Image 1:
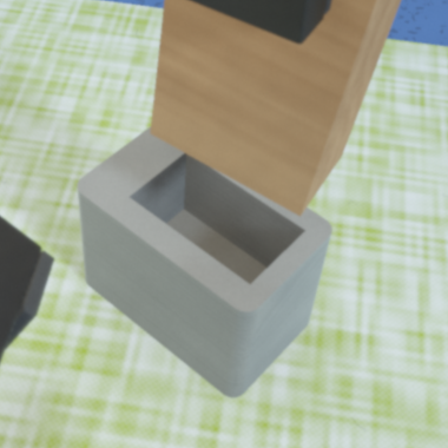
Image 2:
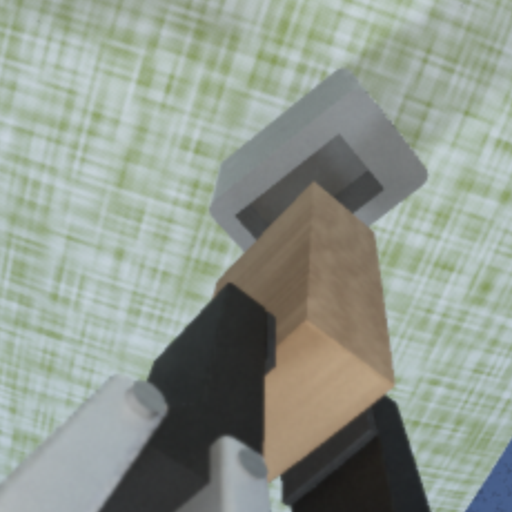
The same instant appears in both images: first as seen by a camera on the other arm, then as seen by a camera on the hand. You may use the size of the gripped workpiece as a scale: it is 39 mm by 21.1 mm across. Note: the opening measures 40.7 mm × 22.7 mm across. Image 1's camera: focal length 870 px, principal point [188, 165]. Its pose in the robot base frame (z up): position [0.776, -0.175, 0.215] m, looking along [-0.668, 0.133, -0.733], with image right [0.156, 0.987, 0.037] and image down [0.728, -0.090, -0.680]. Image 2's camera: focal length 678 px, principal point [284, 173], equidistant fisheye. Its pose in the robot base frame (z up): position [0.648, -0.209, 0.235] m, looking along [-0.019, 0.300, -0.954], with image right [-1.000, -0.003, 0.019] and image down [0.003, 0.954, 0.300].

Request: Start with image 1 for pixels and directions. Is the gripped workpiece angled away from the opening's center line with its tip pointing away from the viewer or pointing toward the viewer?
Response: Away

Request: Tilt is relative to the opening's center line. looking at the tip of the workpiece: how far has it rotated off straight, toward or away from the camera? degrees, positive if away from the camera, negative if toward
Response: +3°

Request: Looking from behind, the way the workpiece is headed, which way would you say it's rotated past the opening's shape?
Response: Counterclockwise.

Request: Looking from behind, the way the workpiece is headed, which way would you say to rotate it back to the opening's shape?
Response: Clockwise.

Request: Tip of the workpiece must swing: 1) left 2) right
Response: 2

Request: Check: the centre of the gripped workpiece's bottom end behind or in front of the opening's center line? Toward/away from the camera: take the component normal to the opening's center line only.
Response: In front

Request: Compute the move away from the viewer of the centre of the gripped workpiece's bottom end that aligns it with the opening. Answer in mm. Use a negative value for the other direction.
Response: 4.4

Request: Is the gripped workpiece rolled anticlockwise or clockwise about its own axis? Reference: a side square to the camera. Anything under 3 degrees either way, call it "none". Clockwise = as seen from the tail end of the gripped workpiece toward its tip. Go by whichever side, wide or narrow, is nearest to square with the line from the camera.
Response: Clockwise

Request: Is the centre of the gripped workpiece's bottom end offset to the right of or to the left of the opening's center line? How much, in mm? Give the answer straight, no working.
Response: Right, 5.4 mm
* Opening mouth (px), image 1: [216, 213]
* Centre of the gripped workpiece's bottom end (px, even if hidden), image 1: [246, 146]
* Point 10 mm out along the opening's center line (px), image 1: [218, 188]
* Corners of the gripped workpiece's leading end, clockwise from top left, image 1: [198, 84], [338, 157], [298, 215], [152, 134]
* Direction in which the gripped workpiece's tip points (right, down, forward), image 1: [-0.10, 0.63, 0.77]
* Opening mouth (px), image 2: [309, 202]
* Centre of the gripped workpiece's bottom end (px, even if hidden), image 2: [294, 256]
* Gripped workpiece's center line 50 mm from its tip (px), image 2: [282, 372]
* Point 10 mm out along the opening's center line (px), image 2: [311, 214]
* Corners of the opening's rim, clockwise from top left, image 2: [234, 215], [339, 133], [384, 189], [281, 267]
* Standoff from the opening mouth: 30.3 mm
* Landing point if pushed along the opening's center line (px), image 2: [290, 215]
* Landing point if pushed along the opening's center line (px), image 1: [235, 229]
